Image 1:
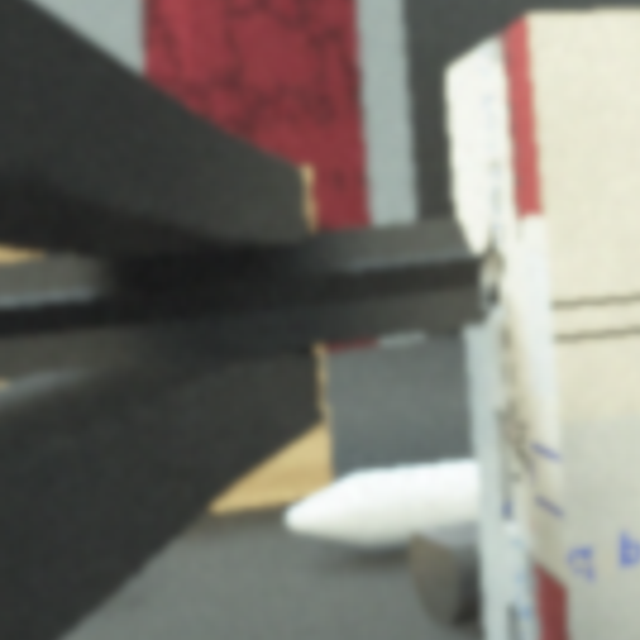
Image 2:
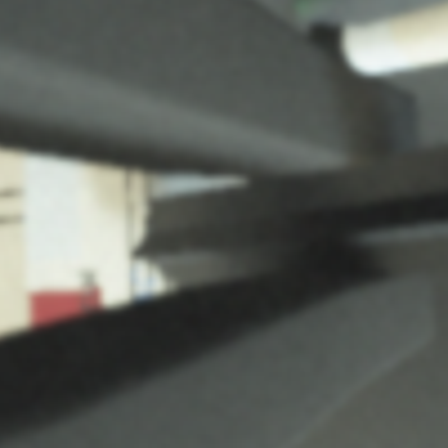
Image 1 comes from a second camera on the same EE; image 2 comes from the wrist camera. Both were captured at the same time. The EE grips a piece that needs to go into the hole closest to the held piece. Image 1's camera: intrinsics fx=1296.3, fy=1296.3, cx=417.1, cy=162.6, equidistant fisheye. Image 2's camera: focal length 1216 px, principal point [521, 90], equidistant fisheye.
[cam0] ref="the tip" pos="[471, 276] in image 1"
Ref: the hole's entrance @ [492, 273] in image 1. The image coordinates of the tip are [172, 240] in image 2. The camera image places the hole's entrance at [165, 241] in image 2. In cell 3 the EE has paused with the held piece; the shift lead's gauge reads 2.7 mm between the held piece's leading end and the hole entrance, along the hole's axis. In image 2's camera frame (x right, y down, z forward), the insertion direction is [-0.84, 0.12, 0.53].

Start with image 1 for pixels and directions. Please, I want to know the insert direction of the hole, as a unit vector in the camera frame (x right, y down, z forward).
[0.98, -0.06, 0.18]
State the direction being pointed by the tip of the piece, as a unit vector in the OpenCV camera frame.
[0.94, -0.08, 0.32]
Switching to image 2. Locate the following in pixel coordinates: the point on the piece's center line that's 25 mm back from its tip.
[286, 225]
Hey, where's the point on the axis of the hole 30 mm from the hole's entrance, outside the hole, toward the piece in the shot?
[329, 232]
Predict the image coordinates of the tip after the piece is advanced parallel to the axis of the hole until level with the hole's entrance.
[159, 240]
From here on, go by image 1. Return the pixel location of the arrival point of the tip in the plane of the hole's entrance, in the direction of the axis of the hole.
[494, 274]
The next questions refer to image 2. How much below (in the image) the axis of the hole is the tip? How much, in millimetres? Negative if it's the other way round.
-0.1
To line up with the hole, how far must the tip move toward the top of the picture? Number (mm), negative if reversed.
-0.1
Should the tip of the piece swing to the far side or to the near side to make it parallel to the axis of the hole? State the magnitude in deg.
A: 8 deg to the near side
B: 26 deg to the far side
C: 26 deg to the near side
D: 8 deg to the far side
A
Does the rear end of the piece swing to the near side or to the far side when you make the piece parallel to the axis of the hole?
Far side
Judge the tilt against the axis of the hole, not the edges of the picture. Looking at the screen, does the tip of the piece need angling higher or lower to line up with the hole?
Higher
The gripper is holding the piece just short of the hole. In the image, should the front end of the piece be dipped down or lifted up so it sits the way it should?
up
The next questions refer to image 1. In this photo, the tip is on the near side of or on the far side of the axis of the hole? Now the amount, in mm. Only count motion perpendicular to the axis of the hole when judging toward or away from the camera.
Near side, 1.2 mm
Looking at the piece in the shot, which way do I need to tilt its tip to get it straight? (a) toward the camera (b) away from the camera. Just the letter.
a
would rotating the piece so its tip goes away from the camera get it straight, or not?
no
